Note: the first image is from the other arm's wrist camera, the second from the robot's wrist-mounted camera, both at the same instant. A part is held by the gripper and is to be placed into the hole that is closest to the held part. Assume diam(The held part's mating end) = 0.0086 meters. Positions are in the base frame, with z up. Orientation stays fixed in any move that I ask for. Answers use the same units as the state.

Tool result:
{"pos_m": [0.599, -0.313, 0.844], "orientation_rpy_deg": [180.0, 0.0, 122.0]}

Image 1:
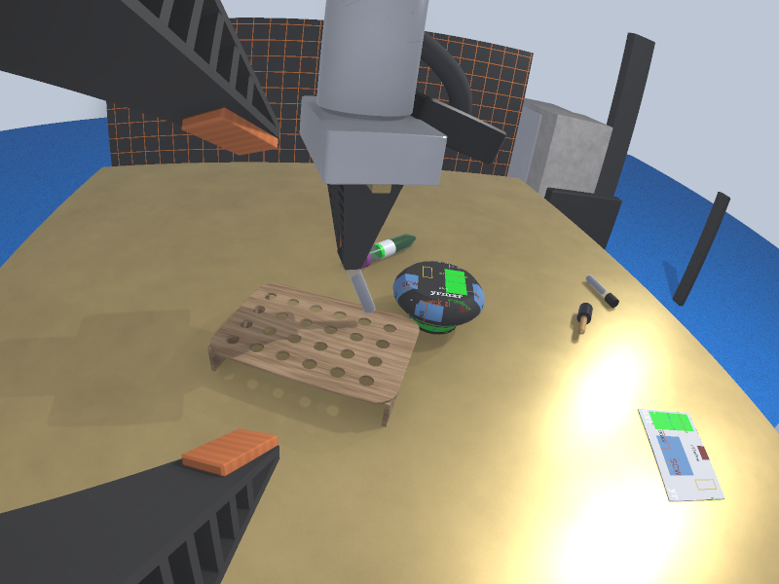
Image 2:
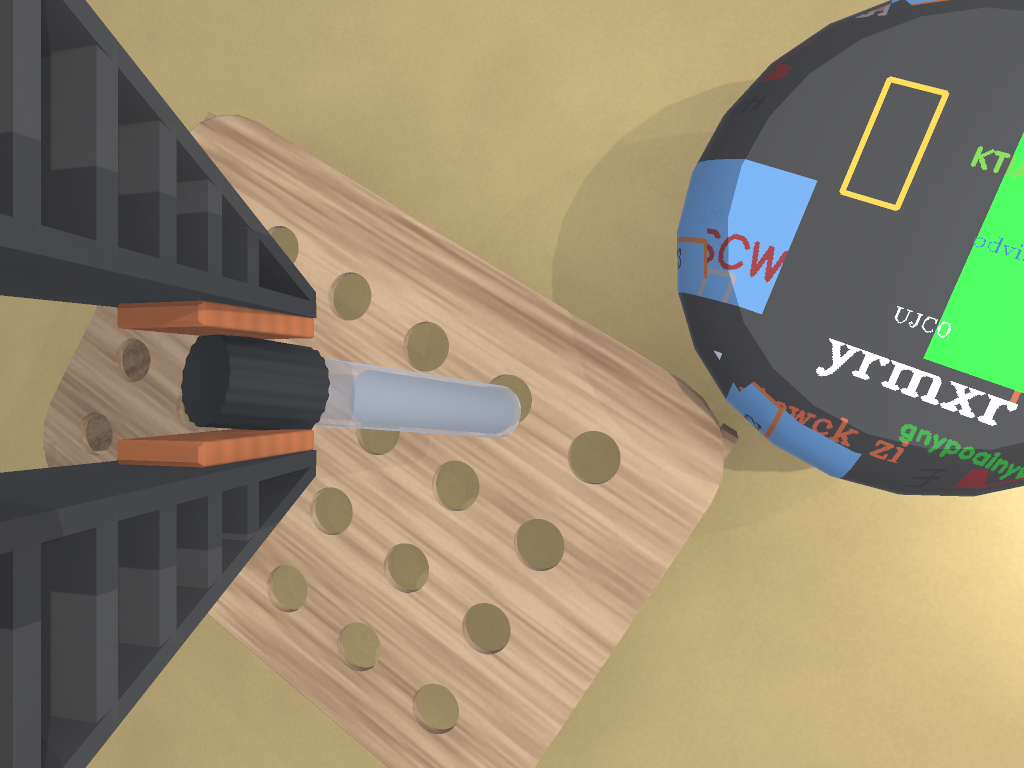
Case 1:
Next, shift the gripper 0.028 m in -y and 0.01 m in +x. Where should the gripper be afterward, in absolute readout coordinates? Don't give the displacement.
[0.609, -0.341, 0.844]
